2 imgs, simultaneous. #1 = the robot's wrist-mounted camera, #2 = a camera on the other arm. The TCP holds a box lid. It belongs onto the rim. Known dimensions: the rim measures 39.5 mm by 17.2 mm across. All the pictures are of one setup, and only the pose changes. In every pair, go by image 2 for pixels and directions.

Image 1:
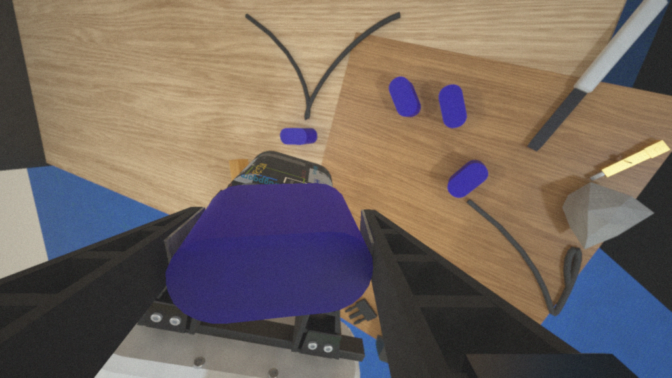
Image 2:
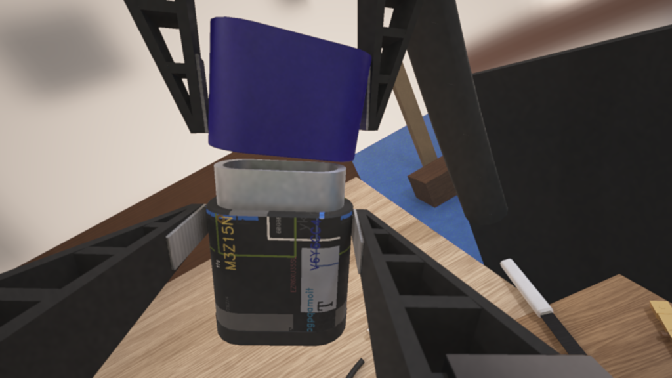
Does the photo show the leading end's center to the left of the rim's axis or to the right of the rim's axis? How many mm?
right, 1.4 mm
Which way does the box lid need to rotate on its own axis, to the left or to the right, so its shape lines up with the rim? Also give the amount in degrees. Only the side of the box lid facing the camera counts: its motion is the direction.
left, 16°
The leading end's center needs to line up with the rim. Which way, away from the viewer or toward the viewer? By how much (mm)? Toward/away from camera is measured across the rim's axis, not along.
toward, 5.4 mm
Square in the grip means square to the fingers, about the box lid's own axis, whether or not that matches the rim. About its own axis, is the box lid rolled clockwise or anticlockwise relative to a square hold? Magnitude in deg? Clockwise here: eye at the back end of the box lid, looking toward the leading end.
0°
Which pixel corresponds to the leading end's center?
[286, 150]

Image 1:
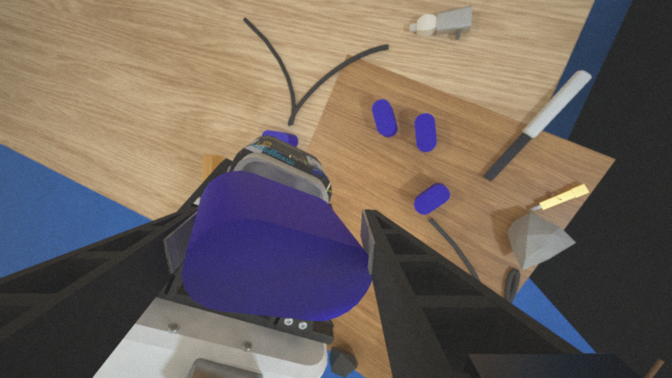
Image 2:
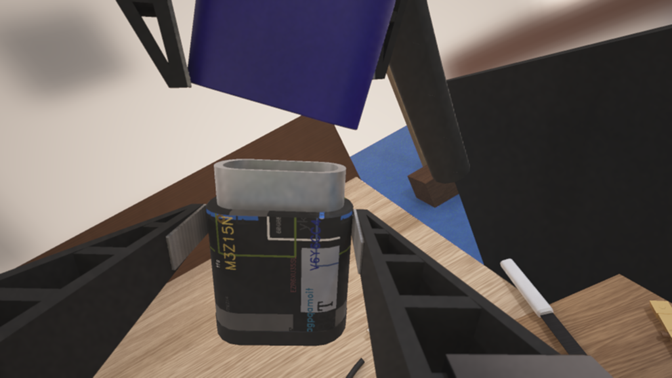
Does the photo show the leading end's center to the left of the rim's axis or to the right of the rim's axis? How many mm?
left, 1.2 mm
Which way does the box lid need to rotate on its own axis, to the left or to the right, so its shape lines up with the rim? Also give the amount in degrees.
0°
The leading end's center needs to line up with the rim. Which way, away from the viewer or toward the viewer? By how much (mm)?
away, 4.2 mm
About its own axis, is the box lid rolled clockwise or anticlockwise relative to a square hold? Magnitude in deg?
clockwise, 27°
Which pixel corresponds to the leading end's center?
[277, 107]
